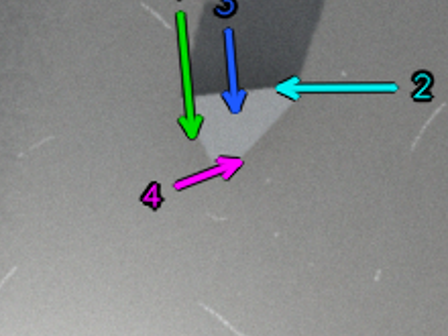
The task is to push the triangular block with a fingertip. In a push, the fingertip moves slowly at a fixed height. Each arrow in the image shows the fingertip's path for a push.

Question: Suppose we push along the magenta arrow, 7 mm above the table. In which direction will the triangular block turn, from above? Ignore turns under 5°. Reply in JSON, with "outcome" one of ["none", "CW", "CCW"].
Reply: {"outcome": "CCW"}
